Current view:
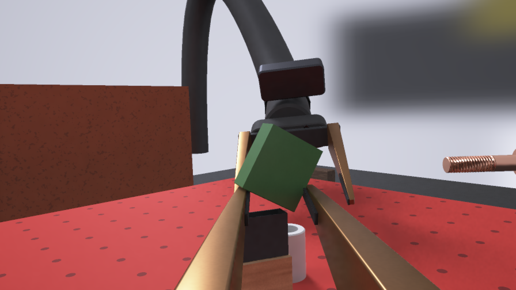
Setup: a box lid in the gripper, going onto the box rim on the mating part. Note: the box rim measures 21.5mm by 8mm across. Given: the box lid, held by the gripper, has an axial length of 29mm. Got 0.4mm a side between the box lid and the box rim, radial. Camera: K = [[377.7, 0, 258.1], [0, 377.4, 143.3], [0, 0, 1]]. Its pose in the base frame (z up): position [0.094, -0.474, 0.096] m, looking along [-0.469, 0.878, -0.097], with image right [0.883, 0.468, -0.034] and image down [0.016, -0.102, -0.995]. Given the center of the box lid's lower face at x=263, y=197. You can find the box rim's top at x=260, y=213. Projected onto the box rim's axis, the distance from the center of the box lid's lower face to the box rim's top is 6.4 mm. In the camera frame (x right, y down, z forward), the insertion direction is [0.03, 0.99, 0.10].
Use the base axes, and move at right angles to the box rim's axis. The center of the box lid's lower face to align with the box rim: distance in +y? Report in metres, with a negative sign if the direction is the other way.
-0.0025
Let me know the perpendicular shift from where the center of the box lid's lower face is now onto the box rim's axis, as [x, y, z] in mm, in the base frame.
[-0.6, -2.5, 0.0]
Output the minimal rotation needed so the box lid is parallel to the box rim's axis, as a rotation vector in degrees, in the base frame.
[22, -20, 0]
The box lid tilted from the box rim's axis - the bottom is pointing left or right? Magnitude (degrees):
left, 28 degrees
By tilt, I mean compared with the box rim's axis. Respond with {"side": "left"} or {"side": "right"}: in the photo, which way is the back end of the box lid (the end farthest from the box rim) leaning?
{"side": "right"}
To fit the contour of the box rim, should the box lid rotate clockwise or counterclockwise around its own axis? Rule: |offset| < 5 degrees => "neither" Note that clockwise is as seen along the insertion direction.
neither
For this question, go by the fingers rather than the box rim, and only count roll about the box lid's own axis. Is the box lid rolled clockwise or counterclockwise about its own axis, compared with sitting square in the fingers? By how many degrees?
counterclockwise, 22 degrees
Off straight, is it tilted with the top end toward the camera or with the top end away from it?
Top away
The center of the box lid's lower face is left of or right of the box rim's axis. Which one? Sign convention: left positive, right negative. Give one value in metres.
-0.0017
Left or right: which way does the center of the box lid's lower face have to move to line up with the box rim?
left
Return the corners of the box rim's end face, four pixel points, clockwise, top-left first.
x=233, y=214, x=280, y=208, x=287, y=212, x=238, y=219
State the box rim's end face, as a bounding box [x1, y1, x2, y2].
[233, 208, 287, 219]
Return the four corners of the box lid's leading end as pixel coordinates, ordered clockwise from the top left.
x=233, y=182, x=282, y=205, x=294, y=212, x=242, y=188
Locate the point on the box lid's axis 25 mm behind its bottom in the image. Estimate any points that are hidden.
x=289, y=144
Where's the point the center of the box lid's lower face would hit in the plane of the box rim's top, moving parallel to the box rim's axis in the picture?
x=264, y=212
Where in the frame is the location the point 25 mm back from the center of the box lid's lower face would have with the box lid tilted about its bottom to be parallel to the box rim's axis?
x=261, y=138
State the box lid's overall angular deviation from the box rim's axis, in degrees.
30 degrees
